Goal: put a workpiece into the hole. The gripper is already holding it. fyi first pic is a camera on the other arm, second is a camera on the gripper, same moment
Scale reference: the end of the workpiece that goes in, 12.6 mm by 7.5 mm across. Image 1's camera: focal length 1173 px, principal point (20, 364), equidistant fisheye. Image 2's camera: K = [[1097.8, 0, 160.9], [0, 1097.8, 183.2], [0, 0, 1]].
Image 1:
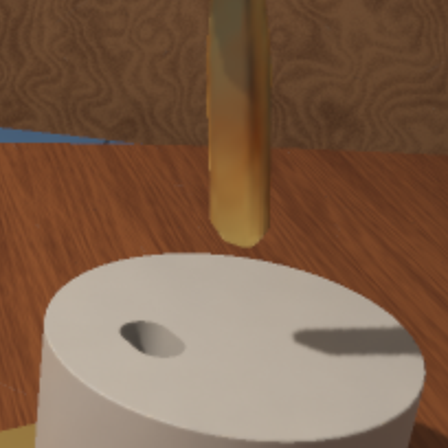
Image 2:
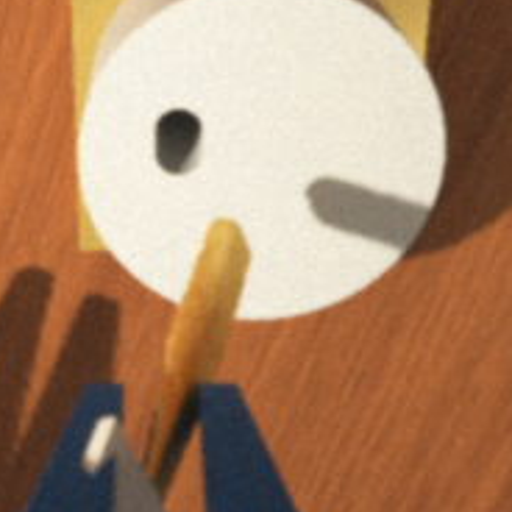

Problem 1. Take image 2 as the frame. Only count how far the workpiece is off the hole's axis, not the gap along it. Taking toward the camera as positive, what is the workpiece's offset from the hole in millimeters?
-11 mm
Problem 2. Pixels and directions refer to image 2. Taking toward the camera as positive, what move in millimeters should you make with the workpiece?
11 mm
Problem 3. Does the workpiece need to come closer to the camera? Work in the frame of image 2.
Yes.
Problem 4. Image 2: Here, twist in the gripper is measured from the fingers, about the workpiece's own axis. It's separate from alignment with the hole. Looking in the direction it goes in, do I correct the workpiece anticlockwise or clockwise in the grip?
clockwise
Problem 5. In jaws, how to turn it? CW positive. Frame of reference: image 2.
+24°
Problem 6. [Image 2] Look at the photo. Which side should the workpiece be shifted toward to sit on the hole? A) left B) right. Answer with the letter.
A
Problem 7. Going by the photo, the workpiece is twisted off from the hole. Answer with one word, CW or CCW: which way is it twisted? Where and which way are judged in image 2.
CCW
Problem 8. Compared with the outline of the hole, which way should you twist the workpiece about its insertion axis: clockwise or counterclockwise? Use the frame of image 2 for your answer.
Twist it clockwise.
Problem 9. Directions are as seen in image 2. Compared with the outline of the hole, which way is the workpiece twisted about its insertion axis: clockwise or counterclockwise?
It's twisted counterclockwise.
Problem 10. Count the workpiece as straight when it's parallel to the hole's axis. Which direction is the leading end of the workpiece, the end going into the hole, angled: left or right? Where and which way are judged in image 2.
right
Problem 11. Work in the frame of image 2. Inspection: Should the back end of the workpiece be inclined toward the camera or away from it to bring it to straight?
The back end should be inclined 3° toward the camera.
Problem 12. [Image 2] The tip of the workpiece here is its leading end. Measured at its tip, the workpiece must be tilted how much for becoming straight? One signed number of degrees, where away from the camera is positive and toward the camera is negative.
+3°
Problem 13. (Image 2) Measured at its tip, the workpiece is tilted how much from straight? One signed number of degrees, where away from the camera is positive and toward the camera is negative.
-3°
